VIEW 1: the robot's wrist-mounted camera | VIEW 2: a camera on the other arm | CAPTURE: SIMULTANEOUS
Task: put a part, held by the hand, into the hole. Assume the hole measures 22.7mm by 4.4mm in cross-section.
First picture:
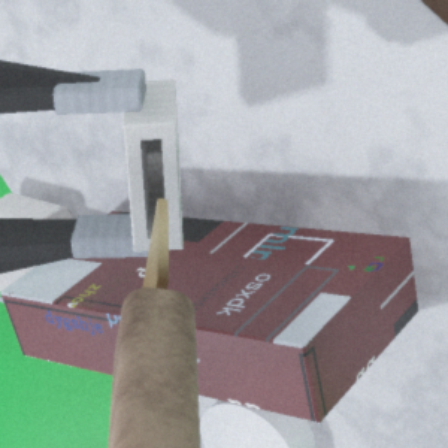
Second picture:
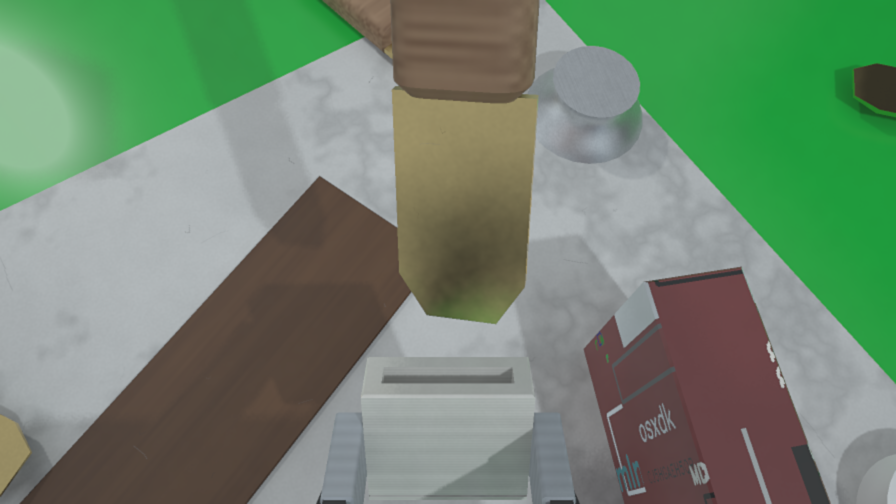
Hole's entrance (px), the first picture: (154, 190)
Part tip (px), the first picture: (155, 226)
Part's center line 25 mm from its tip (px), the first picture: (154, 290)
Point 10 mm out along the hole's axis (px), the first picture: (153, 212)
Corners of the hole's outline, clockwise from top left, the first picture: (140, 140), (161, 138), (167, 237), (147, 238)
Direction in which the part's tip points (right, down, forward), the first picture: [0.03, -0.59, 0.81]
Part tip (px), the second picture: (461, 318)
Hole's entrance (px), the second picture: (448, 375)
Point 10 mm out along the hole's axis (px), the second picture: (448, 328)
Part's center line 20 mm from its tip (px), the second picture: (462, 208)
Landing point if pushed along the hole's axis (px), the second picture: (460, 374)
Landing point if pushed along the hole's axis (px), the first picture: (155, 200)
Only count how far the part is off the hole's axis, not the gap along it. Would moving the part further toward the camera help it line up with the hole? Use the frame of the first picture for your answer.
Yes
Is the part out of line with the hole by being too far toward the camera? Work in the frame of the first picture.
No
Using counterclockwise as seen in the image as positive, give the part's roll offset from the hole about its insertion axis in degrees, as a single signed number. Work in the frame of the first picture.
-12
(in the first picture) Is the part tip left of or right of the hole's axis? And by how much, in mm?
0.3 mm right
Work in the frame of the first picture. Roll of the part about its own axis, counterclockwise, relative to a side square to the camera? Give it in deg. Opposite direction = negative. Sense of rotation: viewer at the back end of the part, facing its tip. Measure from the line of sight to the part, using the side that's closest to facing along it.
-8
